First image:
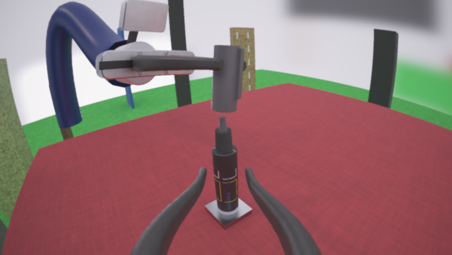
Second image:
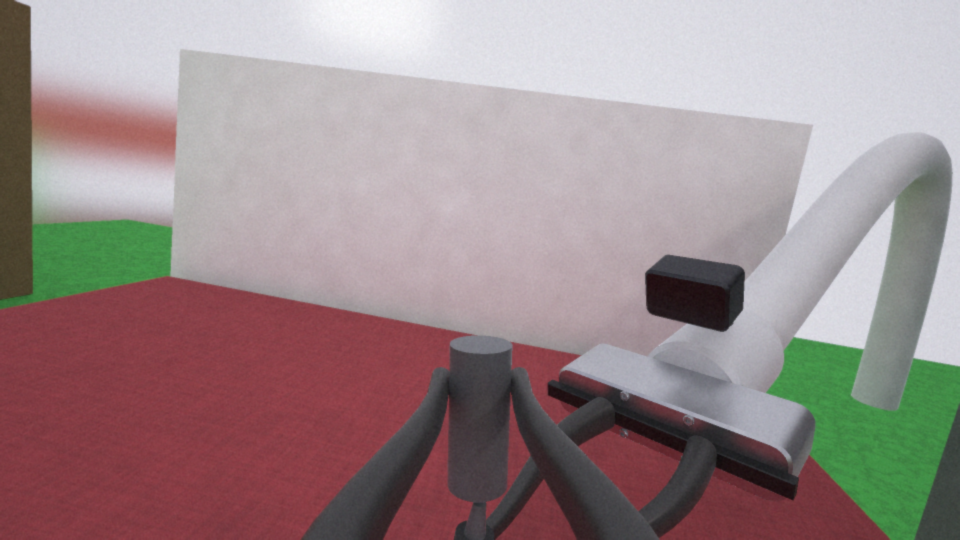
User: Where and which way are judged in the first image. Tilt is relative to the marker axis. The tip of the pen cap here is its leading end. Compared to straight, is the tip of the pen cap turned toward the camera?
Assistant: Yes
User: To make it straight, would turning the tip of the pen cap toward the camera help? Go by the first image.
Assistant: No
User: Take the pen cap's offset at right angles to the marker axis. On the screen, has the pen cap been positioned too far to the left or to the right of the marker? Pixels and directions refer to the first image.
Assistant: It has been positioned too far to the right.
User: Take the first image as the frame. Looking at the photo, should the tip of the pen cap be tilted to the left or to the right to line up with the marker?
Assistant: To the right.
